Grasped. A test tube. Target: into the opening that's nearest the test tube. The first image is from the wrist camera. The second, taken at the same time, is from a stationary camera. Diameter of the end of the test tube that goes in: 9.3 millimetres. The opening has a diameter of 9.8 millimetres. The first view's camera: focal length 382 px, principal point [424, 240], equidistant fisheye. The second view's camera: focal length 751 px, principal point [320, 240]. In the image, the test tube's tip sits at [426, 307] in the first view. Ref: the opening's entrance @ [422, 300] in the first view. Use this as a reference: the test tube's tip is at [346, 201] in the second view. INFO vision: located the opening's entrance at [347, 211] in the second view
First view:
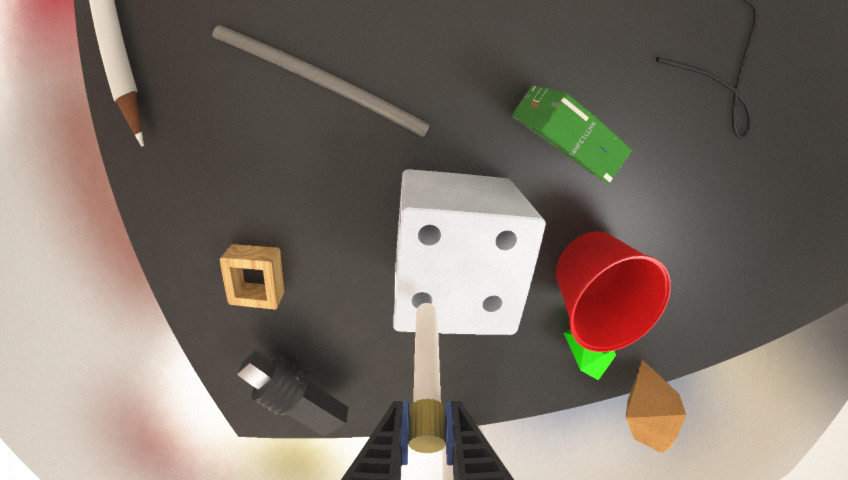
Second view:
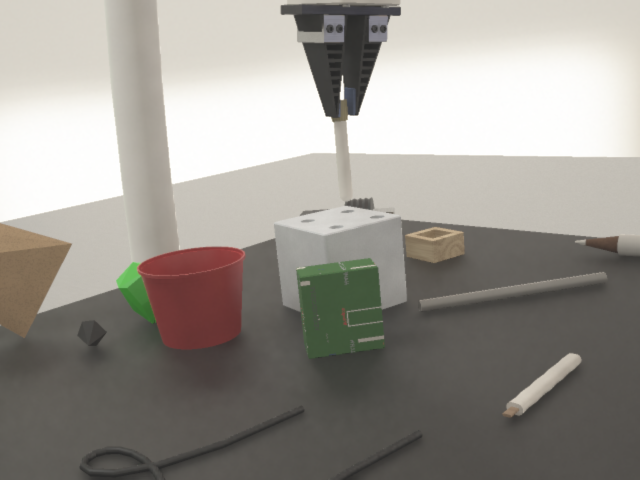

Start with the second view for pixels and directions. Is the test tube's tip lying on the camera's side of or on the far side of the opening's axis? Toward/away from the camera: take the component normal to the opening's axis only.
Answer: Camera's side

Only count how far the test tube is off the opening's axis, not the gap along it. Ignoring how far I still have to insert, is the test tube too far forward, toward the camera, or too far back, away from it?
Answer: It's too far forward.

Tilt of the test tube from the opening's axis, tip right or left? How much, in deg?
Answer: 0 deg

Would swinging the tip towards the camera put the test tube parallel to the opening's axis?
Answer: No

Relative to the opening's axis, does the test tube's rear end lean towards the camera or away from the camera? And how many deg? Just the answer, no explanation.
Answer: 4 deg away

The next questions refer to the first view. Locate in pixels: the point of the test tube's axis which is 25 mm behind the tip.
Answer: [426, 346]

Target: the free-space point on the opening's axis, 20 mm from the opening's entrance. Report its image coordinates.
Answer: [424, 328]

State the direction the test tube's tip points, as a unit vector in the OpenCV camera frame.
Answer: [0.00, -0.48, 0.88]

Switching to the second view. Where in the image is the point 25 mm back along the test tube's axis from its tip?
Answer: [343, 165]

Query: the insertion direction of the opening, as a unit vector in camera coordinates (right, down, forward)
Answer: [0.10, 0.97, 0.23]

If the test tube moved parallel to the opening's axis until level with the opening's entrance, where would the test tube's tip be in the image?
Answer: [347, 212]

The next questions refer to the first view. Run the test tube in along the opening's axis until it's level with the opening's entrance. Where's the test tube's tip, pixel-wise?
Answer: [425, 297]

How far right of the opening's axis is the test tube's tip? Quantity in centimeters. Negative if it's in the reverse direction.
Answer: 0.19

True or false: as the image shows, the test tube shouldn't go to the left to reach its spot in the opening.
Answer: False
